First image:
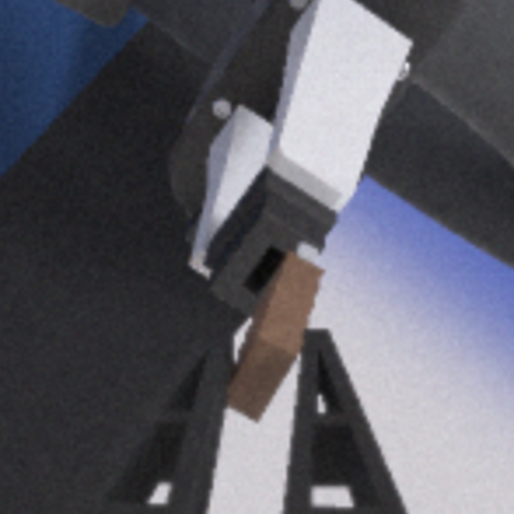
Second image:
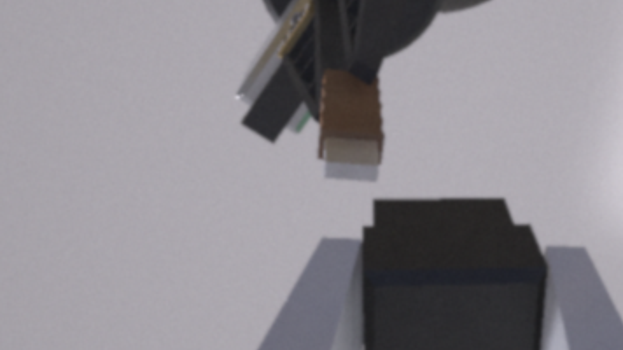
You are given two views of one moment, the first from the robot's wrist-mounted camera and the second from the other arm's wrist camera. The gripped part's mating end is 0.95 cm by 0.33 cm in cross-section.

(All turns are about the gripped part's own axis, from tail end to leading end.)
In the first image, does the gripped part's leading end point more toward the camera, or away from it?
away

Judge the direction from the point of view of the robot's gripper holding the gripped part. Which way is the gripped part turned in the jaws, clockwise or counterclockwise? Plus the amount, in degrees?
29 deg clockwise

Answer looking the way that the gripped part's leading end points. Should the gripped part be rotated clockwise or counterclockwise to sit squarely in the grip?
counterclockwise

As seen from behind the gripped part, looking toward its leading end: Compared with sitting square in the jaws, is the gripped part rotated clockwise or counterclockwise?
clockwise

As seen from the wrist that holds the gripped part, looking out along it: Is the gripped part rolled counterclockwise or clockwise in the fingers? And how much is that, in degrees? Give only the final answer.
29 deg clockwise
